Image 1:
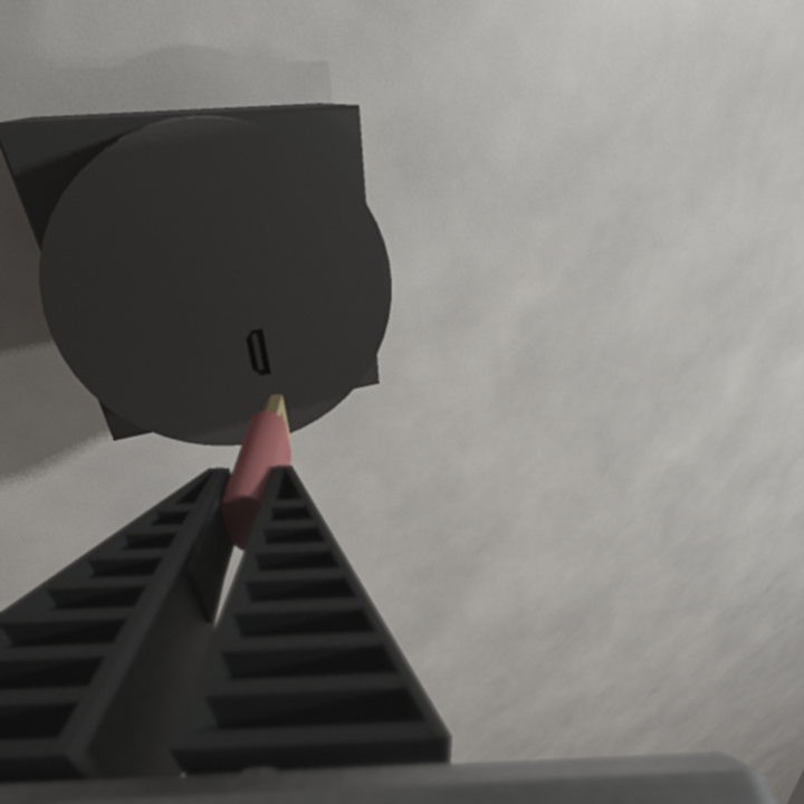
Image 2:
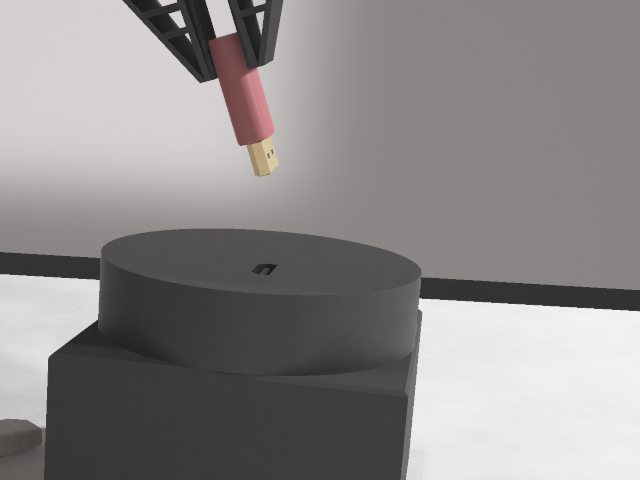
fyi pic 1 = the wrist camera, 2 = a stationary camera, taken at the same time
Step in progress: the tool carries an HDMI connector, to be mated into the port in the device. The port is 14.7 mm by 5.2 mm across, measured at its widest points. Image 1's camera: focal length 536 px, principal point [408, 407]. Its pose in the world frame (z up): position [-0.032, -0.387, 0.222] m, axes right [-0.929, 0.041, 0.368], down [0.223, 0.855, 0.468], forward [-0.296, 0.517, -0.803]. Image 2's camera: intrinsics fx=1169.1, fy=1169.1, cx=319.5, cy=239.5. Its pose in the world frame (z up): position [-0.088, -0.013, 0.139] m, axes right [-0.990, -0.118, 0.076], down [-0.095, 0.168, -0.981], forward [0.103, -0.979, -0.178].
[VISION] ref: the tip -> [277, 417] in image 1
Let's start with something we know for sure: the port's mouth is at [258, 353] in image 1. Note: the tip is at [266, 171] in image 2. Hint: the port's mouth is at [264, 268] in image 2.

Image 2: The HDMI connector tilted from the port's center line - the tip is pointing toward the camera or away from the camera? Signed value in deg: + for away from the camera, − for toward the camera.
1
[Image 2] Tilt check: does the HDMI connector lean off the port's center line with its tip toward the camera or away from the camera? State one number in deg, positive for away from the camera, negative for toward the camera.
1
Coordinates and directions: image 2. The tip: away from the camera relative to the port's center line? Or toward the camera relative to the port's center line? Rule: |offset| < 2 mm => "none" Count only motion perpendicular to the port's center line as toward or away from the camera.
Toward
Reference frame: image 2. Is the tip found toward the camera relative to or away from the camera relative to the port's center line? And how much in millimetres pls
Toward, 6.2 mm
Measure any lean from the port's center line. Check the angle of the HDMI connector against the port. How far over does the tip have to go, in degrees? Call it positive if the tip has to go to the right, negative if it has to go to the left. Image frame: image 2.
-20°
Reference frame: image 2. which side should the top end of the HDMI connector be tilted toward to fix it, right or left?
right
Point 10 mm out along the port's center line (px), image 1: [263, 367]
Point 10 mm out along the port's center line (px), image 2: [266, 232]
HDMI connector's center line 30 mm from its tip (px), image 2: [234, 60]
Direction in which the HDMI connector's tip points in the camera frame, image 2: [0.27, 0.94, 0.20]
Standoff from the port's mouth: 27.5 mm
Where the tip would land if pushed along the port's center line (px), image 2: [260, 273]
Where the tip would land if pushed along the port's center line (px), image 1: [261, 372]
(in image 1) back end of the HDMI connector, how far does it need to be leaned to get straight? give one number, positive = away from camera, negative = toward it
-2°
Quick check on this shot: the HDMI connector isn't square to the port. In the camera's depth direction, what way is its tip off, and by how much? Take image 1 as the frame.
Toward the camera, 2°
